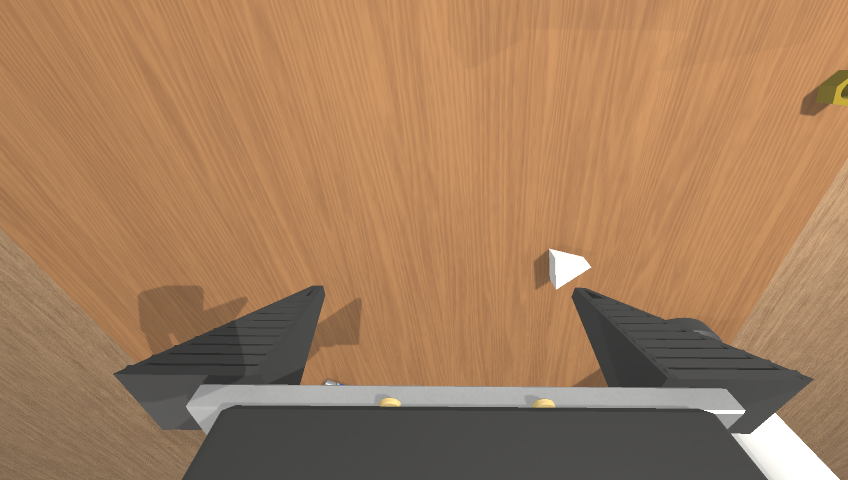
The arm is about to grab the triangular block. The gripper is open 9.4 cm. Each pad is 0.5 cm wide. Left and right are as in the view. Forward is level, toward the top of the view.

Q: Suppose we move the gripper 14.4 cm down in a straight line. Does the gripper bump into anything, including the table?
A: Yes
